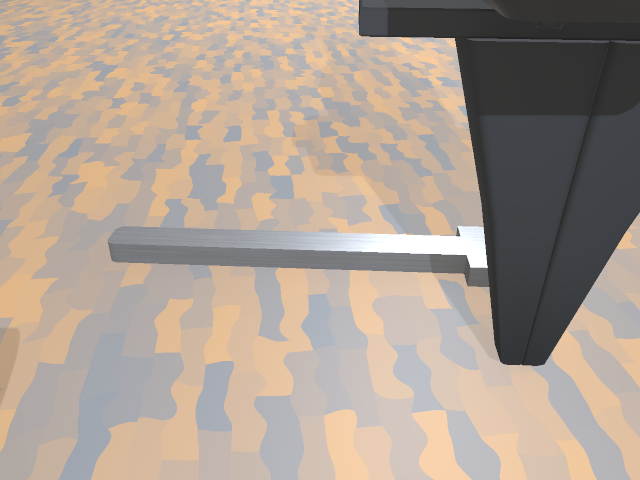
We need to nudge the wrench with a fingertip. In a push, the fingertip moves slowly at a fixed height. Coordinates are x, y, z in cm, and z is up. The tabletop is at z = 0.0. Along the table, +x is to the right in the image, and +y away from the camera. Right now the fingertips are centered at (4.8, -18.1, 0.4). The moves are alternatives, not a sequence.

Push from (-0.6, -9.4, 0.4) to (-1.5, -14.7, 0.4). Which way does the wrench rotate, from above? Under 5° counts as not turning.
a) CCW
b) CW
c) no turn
a

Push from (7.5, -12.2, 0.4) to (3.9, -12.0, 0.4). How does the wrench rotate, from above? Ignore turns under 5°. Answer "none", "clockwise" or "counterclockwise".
none

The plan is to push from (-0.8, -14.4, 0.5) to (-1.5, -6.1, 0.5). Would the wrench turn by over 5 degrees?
Yes.
